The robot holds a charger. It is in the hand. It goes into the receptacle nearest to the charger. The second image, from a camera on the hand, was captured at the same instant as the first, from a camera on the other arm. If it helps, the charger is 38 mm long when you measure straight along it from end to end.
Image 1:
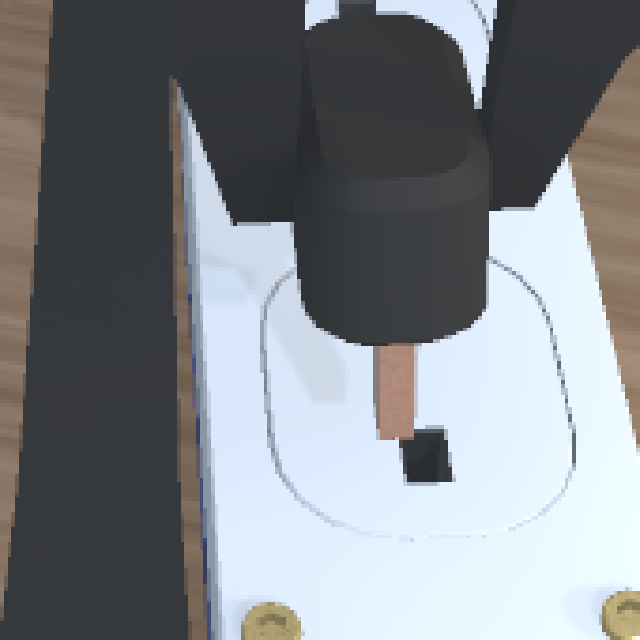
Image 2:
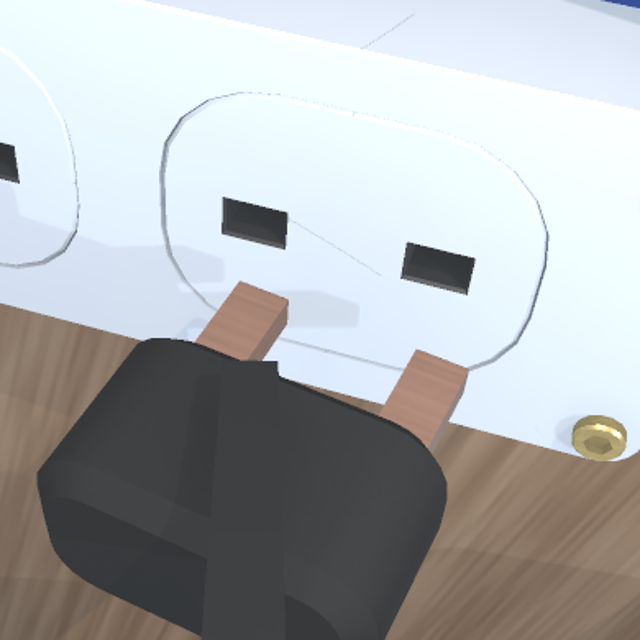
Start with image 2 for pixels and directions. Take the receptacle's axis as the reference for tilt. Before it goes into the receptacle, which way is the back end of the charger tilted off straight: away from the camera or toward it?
The back end is tilted 4° away from the camera.
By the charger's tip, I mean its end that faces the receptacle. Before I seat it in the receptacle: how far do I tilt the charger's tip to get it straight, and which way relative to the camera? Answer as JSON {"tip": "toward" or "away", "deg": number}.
{"tip": "away", "deg": 4}
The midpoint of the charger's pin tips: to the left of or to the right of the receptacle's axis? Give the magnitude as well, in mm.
4.5 mm right
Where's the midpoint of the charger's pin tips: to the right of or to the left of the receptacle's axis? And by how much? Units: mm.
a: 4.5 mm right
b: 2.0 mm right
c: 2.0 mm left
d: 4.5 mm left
a
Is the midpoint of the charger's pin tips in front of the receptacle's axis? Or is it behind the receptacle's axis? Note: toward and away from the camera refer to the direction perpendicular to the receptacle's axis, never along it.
Behind
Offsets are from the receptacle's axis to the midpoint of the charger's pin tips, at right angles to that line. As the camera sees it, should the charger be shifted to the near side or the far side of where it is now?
the near side
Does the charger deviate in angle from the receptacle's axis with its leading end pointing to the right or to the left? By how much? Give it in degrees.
8° right
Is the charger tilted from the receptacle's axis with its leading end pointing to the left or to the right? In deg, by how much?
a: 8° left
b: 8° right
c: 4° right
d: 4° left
b
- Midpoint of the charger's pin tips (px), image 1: [382, 359]
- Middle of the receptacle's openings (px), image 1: [414, 382]
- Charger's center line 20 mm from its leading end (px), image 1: [383, 222]
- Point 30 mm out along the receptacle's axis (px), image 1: [431, 208]
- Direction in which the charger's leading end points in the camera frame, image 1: [0.03, 0.87, 0.49]
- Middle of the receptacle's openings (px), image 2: [344, 245]
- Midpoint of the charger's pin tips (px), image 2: [351, 333]
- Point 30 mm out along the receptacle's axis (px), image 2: [265, 434]
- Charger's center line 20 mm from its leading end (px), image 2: [273, 458]
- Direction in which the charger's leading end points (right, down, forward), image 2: [0.44, -0.70, 0.57]
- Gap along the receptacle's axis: 8.7 mm
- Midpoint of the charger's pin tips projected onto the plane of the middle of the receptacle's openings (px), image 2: [370, 283]
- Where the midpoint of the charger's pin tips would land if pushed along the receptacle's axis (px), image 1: [378, 407]
